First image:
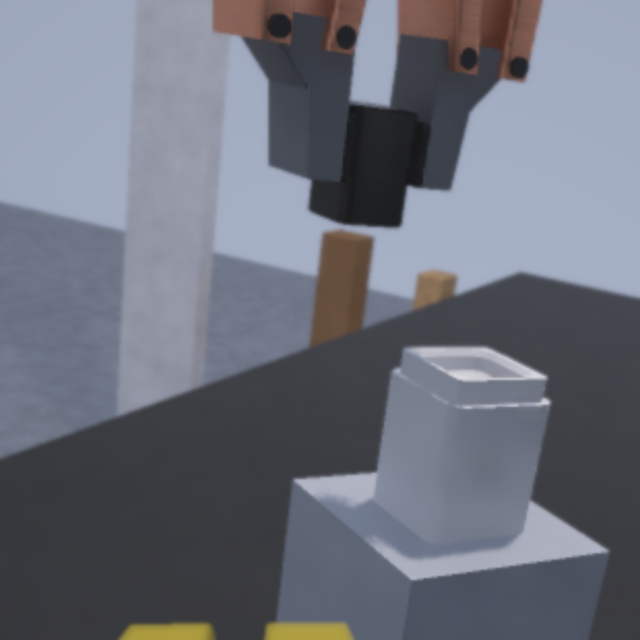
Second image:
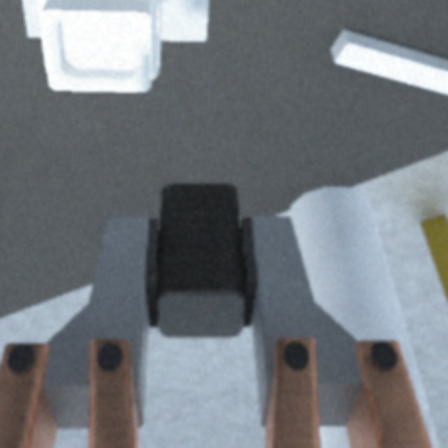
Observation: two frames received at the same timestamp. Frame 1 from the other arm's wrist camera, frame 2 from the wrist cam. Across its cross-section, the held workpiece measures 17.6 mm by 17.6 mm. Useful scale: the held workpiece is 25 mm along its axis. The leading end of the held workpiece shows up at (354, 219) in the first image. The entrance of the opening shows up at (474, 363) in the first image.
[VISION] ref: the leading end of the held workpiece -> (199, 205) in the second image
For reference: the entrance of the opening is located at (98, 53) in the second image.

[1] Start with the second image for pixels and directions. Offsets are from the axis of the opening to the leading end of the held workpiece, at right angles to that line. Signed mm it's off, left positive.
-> -27.3 mm
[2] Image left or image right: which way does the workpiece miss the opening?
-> Image right
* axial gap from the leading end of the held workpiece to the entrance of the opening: 28.7 mm
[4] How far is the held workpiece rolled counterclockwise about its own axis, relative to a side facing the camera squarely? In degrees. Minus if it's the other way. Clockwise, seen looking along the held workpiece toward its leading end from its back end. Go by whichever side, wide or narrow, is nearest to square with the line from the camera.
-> -1
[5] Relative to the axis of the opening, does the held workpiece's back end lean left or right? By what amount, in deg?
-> 0°
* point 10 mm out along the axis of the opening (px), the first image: (481, 322)
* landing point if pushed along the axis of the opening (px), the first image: (339, 339)
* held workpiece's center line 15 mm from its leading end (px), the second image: (200, 267)
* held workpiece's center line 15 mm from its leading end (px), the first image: (363, 153)
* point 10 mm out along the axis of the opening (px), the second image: (92, 81)
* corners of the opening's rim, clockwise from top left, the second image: (52, 20), (138, 22), (139, 83), (60, 82)
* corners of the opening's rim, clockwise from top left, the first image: (416, 351), (484, 350), (533, 375), (464, 377)
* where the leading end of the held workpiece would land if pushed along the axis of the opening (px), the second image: (197, 113)
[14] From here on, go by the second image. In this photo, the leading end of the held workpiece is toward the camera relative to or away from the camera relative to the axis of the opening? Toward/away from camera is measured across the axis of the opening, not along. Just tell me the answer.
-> away
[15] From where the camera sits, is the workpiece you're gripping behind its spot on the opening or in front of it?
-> Behind
